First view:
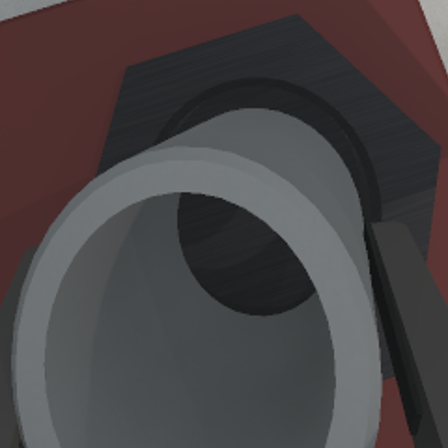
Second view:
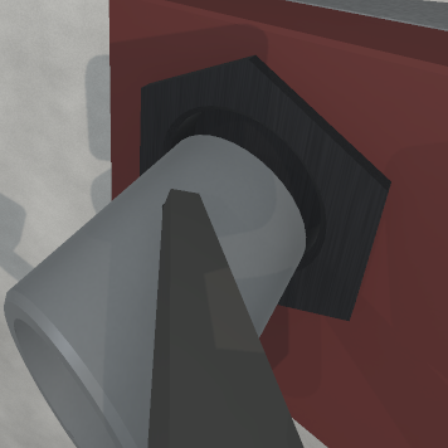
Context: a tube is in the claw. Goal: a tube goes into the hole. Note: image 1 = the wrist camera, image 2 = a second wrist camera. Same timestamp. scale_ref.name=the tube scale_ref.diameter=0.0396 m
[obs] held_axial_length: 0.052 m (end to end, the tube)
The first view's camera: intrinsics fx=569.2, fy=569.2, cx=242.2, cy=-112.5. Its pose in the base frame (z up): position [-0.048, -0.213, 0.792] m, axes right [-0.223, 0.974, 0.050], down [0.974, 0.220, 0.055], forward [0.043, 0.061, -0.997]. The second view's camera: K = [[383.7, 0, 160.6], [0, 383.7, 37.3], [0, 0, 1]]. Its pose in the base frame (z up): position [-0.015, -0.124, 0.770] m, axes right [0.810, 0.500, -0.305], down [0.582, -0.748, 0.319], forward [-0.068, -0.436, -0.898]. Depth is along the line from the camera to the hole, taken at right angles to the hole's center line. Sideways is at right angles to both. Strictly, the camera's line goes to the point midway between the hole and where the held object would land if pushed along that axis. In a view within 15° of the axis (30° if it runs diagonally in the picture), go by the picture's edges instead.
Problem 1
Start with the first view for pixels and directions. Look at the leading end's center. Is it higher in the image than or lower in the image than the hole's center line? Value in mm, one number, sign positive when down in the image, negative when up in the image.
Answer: 2

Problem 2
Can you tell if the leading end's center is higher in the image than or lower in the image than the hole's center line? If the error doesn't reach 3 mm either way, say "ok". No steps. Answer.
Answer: ok

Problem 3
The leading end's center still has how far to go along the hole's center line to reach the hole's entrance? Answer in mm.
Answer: 4 mm

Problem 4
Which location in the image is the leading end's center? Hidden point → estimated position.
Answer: (256, 220)

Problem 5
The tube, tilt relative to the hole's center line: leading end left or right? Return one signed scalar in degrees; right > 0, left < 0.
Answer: 6

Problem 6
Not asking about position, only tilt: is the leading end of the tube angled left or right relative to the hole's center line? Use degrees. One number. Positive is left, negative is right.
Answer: -6

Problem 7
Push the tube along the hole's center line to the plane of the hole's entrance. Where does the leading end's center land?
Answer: (256, 214)

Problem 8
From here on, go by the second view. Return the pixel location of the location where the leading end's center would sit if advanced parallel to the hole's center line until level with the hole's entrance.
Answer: (236, 194)

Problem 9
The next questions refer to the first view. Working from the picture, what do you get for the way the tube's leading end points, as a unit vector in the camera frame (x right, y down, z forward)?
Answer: [0.16, 0.28, 0.95]

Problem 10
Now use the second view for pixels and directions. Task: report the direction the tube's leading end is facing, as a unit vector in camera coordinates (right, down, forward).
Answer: [0.64, -0.34, 0.68]

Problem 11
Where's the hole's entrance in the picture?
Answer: (232, 190)

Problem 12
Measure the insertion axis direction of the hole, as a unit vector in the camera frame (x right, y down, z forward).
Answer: [0.62, -0.25, 0.74]

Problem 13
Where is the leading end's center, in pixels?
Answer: (229, 203)

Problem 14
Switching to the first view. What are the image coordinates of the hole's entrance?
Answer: (257, 206)

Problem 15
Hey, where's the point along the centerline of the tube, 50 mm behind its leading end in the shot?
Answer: (188, 351)

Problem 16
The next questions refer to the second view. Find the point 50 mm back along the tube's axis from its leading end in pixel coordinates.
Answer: (74, 393)

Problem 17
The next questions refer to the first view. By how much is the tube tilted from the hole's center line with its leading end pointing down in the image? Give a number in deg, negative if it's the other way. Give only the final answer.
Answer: 0

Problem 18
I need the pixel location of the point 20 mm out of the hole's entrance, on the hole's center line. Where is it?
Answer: (254, 236)

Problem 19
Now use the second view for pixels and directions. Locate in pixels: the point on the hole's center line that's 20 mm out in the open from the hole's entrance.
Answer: (189, 238)
